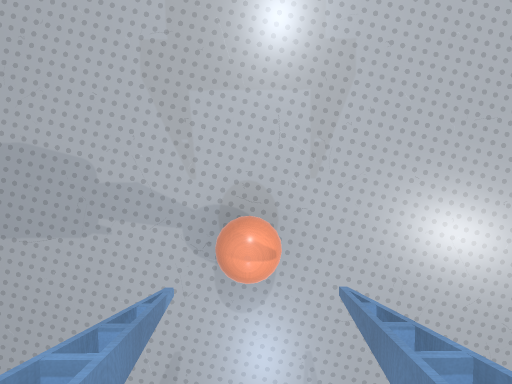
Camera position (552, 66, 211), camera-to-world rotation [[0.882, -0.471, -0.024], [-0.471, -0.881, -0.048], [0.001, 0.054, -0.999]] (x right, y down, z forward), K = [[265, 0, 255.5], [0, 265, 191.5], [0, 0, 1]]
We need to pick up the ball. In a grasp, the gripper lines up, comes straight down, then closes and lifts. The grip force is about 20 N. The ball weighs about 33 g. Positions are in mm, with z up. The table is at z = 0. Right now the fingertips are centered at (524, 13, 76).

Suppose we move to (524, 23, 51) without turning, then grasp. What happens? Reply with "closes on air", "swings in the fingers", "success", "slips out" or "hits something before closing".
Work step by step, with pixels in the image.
Open fingertips: (178, 260) and (317, 259)
Their height above the table: 51 mm
Way in: clear.
Between the pads: nothing. They close 3 mm short of it.
Answer: closes on air
